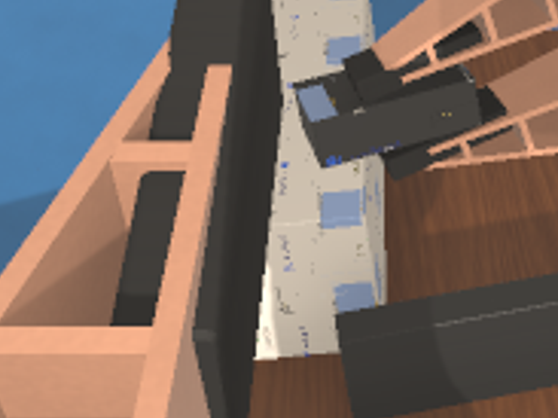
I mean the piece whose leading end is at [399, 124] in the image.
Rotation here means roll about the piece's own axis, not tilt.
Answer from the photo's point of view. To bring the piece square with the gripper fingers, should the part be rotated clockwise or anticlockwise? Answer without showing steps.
Anticlockwise
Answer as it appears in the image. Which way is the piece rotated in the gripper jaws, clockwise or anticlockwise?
Clockwise
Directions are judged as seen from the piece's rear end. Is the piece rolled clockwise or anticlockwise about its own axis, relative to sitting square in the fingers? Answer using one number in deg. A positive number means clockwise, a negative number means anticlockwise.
-9
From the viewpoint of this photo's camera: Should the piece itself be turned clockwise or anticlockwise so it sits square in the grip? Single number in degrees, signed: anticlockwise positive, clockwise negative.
9
